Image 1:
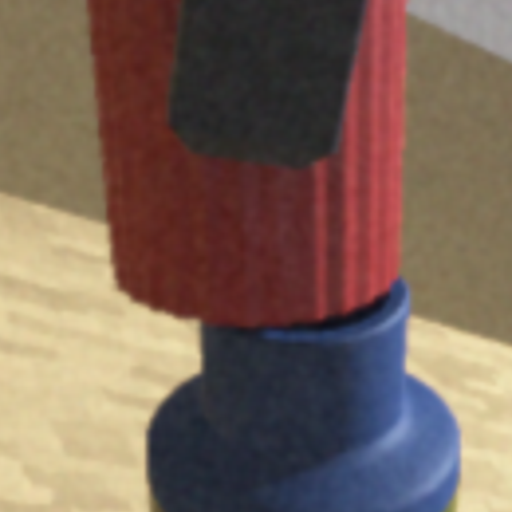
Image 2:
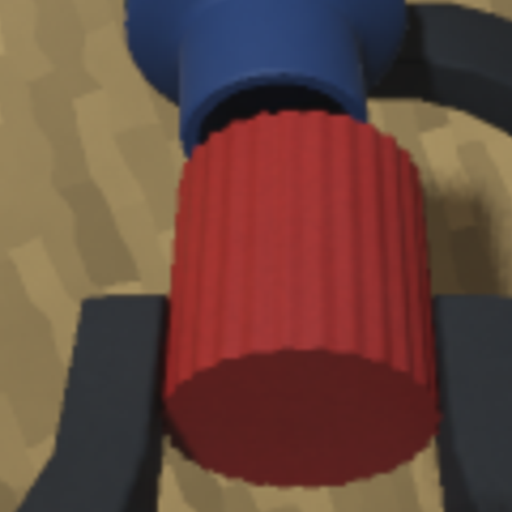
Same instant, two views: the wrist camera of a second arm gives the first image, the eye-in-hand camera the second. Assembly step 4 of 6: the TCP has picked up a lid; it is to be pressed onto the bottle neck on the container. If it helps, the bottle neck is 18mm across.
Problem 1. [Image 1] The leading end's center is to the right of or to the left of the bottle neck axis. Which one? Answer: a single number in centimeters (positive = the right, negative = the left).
-0.4

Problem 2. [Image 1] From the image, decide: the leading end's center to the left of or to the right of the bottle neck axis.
left

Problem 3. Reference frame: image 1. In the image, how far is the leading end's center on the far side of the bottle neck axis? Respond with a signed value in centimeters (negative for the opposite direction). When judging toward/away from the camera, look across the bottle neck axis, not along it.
-0.2

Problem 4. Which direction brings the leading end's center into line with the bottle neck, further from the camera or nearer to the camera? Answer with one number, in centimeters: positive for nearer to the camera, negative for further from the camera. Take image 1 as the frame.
-0.2

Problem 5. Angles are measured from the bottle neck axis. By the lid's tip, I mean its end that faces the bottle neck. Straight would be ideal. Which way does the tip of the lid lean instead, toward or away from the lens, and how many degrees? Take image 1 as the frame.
Toward the lens, 4°

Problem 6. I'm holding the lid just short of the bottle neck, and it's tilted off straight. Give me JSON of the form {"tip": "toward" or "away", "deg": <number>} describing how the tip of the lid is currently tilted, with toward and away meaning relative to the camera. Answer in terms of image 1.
{"tip": "toward", "deg": 4}
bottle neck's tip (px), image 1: (303, 289)
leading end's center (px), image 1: (256, 265)
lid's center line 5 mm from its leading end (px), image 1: (254, 206)
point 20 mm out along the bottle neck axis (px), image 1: (303, 53)
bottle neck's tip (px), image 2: (275, 137)
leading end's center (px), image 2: (301, 192)
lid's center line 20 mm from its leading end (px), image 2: (300, 377)
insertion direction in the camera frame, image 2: [-0.09, -0.74, 0.67]
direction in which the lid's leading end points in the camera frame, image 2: [-0.01, -0.74, 0.67]
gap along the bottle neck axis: 0.3 cm
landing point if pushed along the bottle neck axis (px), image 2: (298, 164)
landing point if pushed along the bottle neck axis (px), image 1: (257, 303)
